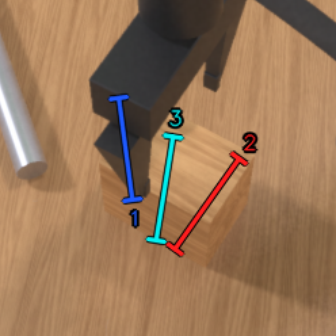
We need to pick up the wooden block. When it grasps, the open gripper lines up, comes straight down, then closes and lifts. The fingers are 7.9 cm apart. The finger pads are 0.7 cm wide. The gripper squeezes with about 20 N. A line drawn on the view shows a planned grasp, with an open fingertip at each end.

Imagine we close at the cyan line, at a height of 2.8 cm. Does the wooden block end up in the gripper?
Yes.
